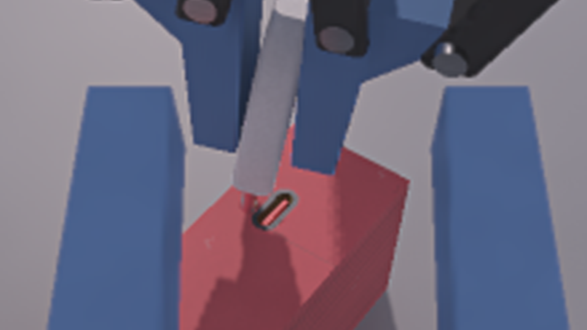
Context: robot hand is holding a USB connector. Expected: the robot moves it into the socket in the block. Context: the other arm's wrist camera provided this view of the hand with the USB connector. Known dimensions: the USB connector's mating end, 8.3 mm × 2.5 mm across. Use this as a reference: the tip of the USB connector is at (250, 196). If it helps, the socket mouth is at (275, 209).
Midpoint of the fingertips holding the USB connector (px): (273, 128)
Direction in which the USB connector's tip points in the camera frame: [-0.19, 0.72, 0.67]
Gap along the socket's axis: 2.2 mm
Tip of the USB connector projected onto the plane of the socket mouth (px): (249, 206)
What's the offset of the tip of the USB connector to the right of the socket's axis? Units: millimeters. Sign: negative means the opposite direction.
-4.2
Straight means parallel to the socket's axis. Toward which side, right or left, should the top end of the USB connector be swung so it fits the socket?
left
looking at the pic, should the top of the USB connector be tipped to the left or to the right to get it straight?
left
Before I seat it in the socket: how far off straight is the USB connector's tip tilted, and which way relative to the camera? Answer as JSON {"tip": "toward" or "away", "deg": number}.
{"tip": "toward", "deg": 2}
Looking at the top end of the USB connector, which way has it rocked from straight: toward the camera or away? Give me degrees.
Away from the camera, 2°
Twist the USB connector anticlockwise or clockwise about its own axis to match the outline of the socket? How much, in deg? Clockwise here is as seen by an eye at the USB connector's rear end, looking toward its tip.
Clockwise, 24°
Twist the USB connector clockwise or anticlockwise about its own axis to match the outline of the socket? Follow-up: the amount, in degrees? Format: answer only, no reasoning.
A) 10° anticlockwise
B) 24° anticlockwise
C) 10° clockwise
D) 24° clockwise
D
